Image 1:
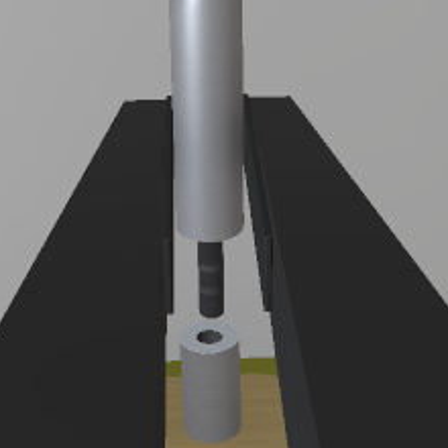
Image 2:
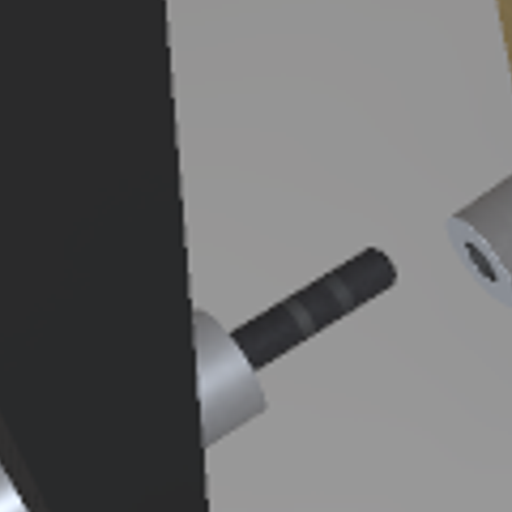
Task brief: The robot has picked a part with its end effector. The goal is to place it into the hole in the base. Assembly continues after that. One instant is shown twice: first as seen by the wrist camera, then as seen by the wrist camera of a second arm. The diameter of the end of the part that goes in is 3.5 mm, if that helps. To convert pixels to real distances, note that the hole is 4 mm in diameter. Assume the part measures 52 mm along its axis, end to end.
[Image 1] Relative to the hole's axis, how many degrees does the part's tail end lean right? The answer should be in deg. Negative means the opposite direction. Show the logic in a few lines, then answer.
Leading end at [211, 313]
30 mm back along its center line: [207, 115]
If it were straight, that would be at [204, 109]
The difference has a component of 2.9 px right
At about 7.7 px/mm, that's 2.9 / 7.7 = 0.4 mm
Its tail end leans asin(0.4 / 30) = 1° that way, so its leading end points left
Answer: 1
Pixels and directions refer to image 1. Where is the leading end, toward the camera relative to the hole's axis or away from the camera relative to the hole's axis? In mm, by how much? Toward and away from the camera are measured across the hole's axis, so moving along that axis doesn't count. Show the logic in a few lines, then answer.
Image 1: leading end at [211, 313], hole at [209, 337]
Image 2: leading end at [386, 263], hole at [481, 261]
Let g be the gap along the axis, d the offset away from image 1's camera, and s the offset to the right in image 1
s ≈ 0.4 mm
In image 1 it looks 3.1 mm out along the axis: 0.86 g + 0.51 d = 3.1
In image 2 it looks -4.1 mm across the axis (down is positive): 0.55 d - 0.84 s = -4.1
Solving: g = 7.7 mm, d = -6.8 mm
Answer: Toward, 6.8 mm
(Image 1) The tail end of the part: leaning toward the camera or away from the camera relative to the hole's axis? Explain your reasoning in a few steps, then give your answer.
If it were straight, the part would be seen about 61° from end-on
It's seen about 56° from end-on
Its tail end leans 61 - 56 = 5° toward the camera, so its leading end points away from the camera
Answer: Toward
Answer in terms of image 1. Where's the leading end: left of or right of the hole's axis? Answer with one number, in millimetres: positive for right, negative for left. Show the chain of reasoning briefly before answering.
Leading end at [211, 313], hole at [209, 337]
Gap along the axis ≈ 7.7 mm
Pushed straight in, it lands at [213, 362]
Its miss has a component of 2.9 px right
Scale that way ≈ 6.93 px/mm
Offset = 2.9 / 6.93 = 0.4 mm
Answer: 0.4
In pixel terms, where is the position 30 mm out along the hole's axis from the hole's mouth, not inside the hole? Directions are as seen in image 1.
[202, 145]
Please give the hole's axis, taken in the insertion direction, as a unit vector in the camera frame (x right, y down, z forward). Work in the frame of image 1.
[0.03, 0.96, 0.28]
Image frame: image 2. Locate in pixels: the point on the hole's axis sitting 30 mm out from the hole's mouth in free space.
[163, 488]
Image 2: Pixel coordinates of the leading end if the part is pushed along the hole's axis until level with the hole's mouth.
[465, 207]
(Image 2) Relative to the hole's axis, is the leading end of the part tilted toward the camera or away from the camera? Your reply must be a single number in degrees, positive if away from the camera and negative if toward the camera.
3
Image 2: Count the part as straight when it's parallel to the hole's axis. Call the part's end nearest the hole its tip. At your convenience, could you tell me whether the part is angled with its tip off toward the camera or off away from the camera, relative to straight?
Away
